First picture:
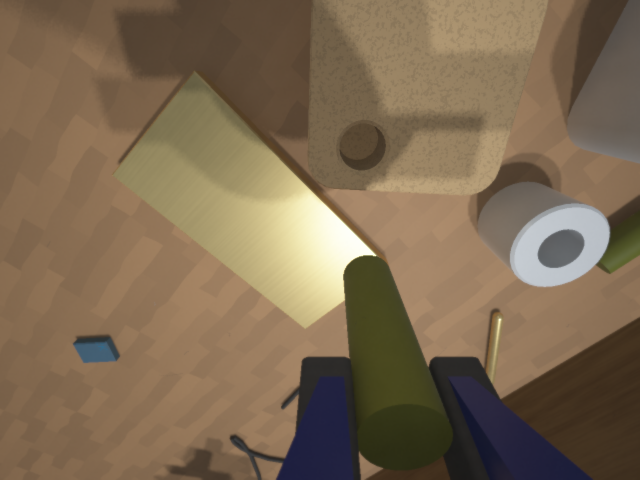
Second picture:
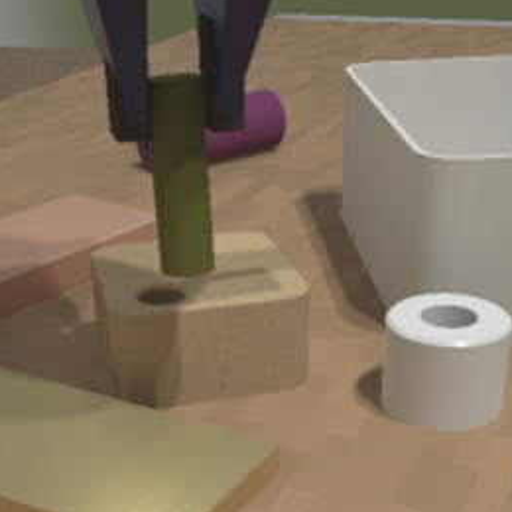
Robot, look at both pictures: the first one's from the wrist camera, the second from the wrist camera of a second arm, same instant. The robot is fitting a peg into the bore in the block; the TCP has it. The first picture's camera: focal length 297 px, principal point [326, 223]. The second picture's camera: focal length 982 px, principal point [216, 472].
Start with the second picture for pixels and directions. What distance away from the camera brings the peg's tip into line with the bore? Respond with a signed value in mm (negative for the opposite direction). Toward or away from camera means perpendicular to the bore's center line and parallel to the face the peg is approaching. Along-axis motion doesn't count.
36.2
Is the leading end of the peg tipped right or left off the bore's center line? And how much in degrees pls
Right, 1°
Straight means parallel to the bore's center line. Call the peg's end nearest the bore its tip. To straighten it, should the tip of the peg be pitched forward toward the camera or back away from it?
The tip should be pitched back away from the camera.
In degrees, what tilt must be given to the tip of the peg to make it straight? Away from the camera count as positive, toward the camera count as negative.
+4°
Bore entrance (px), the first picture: [362, 148]
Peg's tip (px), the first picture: [366, 276]
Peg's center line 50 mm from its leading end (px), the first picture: [401, 428]
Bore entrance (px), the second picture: [161, 294]
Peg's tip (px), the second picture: [188, 269]
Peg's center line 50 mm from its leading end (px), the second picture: [173, 84]
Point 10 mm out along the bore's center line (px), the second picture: [159, 265]
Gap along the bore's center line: 22.0 mm
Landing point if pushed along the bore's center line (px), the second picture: [191, 338]
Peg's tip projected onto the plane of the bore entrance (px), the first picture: [360, 244]
